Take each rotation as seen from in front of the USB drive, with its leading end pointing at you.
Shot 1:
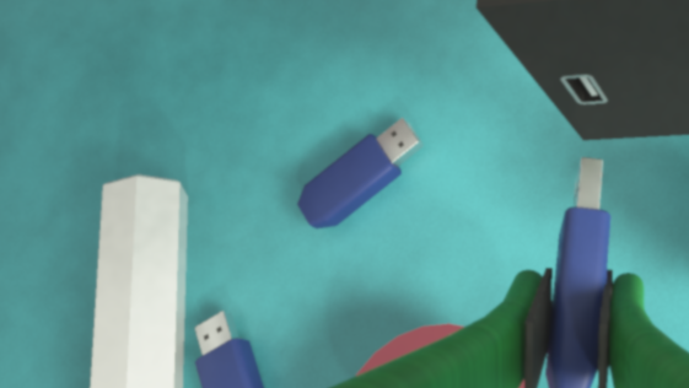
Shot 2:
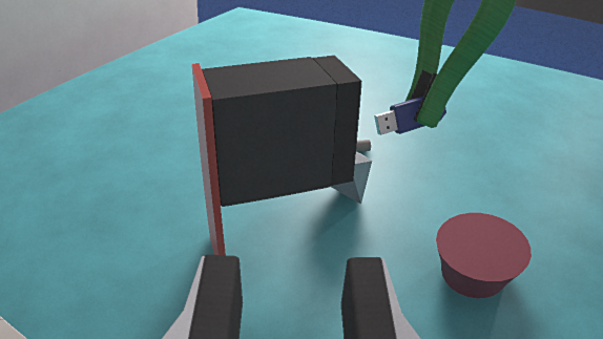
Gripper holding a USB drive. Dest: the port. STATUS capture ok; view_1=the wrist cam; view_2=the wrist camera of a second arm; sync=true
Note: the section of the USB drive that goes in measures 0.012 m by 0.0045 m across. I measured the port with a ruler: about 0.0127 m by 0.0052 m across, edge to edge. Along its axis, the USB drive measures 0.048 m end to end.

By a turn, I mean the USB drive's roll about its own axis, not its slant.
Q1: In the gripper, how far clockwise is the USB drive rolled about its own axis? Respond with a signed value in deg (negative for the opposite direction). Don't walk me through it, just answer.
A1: -9
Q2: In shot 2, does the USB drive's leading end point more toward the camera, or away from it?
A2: toward
